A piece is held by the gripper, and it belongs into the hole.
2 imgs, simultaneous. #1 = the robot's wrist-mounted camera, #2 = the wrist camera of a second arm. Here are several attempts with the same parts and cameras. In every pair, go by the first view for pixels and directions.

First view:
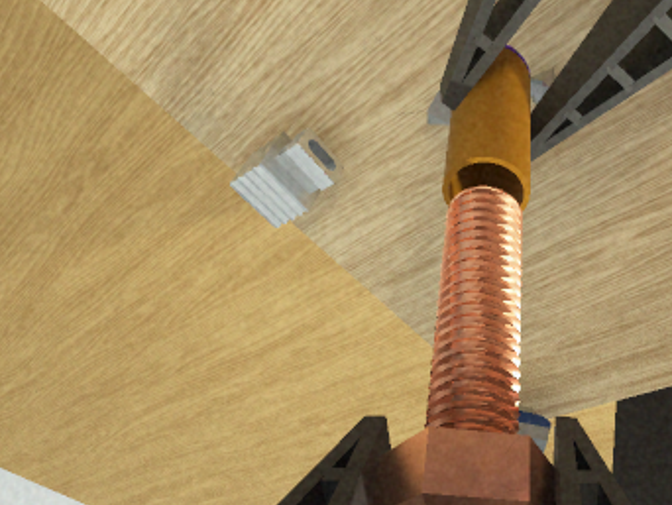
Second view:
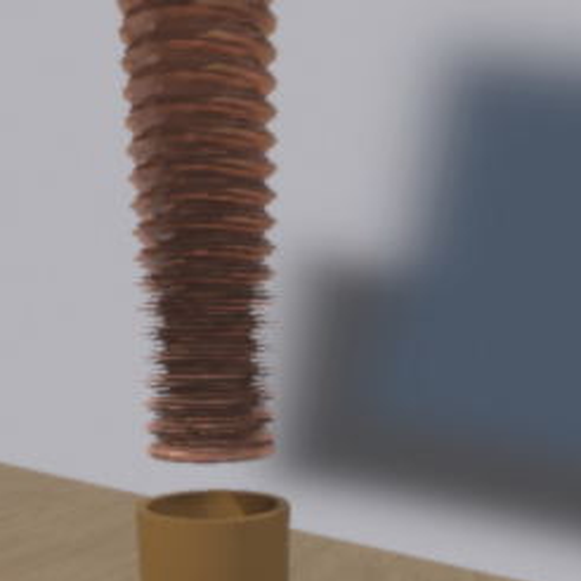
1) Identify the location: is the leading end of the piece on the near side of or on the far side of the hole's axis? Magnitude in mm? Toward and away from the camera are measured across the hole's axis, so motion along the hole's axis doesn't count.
0.0 mm
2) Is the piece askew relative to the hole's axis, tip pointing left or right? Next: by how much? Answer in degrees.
0°
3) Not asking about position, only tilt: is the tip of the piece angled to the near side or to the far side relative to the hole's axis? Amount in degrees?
0°
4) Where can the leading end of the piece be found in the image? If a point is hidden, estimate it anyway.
(485, 213)

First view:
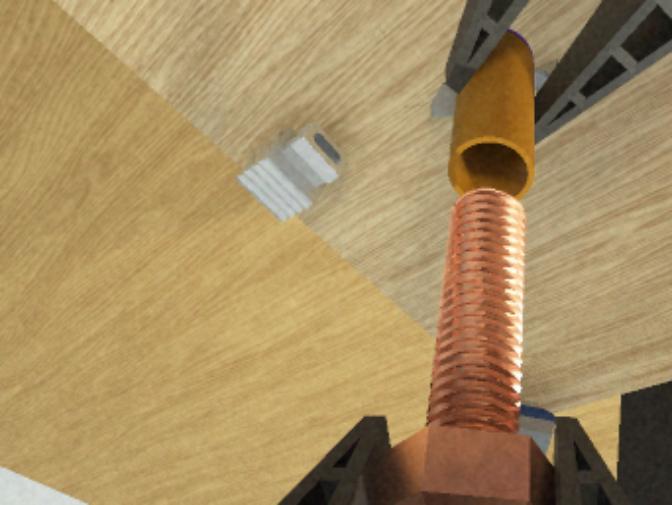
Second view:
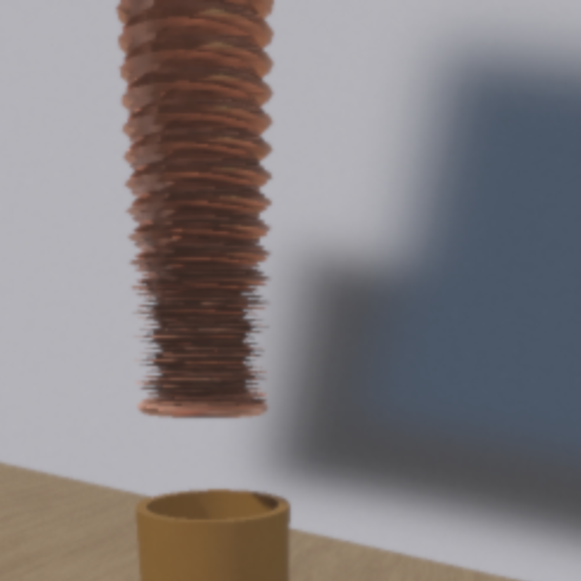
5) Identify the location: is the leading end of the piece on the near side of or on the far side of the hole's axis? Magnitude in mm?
far side, 2.2 mm
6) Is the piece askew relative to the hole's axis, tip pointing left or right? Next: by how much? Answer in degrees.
right, 1°
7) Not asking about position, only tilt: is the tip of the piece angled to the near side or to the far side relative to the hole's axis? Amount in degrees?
0°
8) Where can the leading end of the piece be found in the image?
(488, 215)

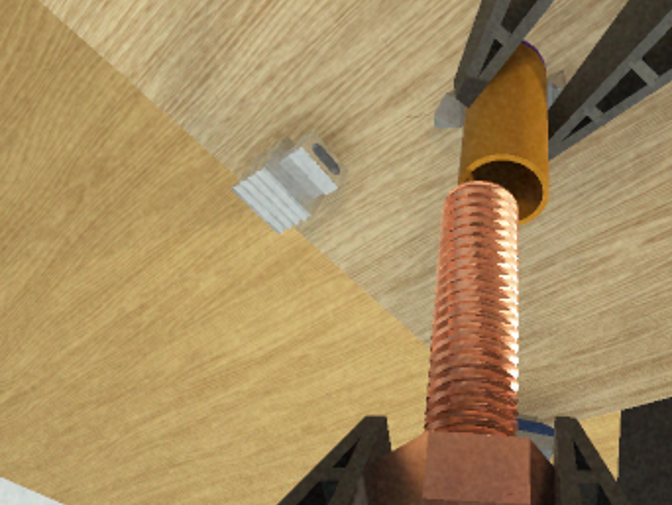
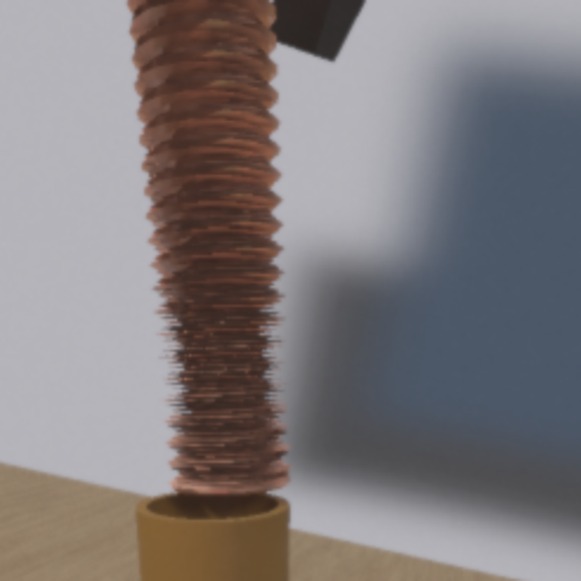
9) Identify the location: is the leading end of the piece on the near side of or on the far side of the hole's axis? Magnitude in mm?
far side, 3.9 mm
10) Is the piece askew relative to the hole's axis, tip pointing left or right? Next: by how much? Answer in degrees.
left, 1°
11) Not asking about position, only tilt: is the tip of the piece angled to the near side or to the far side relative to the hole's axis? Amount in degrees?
near side, 3°
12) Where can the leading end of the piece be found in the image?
(480, 207)

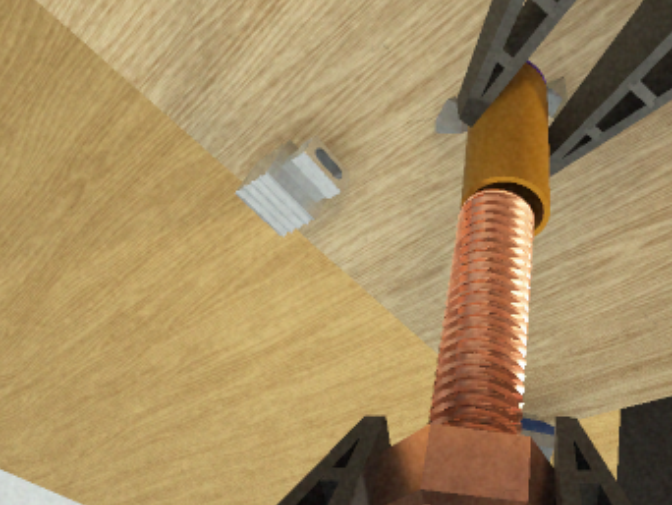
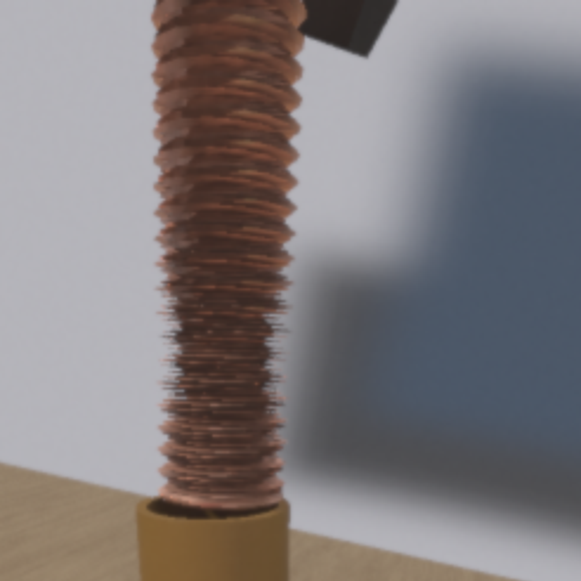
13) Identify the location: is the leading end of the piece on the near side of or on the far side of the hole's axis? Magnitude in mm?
far side, 1.0 mm
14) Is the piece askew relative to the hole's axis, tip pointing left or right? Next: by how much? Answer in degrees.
right, 2°
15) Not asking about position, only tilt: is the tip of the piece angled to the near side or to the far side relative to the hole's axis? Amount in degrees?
far side, 1°
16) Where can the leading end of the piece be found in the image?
(497, 216)
